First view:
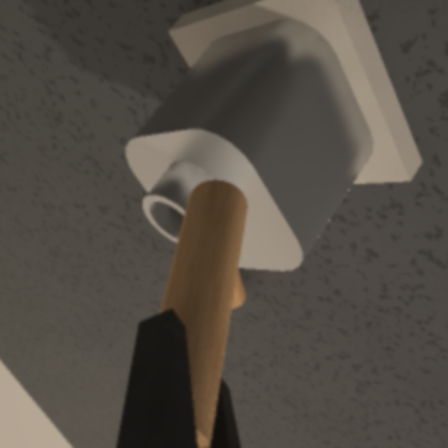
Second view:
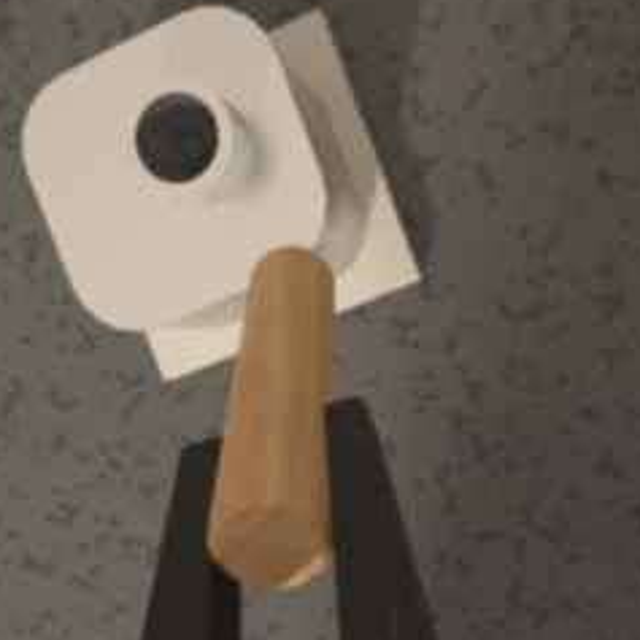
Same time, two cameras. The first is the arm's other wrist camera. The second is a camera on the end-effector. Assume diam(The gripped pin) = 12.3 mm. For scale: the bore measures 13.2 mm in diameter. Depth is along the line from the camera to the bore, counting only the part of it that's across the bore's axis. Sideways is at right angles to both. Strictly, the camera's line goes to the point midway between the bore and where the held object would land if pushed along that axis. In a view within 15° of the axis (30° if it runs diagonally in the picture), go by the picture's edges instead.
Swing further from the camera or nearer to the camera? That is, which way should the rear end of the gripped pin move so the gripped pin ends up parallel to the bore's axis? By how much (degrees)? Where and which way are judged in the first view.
25 degrees further
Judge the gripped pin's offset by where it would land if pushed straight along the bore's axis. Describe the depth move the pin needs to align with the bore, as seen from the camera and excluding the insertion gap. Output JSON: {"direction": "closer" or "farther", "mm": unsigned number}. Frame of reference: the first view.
{"direction": "farther", "mm": 28.0}
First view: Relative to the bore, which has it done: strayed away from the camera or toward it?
toward
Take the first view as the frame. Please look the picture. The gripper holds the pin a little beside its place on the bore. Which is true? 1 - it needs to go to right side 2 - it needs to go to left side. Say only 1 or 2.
2
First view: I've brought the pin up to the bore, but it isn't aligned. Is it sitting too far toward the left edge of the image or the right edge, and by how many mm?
The right edge, 5.7 mm
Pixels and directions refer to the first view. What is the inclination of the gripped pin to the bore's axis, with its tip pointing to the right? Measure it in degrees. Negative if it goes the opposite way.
-15
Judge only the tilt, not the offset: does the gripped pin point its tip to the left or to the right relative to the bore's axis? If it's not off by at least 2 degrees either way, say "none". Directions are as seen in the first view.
left
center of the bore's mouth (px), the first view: (171, 221)
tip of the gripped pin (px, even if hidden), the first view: (218, 202)
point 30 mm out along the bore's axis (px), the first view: (101, 314)
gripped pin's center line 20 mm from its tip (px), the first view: (204, 268)
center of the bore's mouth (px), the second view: (176, 138)
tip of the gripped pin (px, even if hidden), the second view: (292, 283)
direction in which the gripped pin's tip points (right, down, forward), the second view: [0.02, -0.57, 0.82]
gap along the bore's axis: 4.1 mm
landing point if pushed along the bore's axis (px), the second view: (299, 284)
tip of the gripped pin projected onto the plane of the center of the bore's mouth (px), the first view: (228, 188)
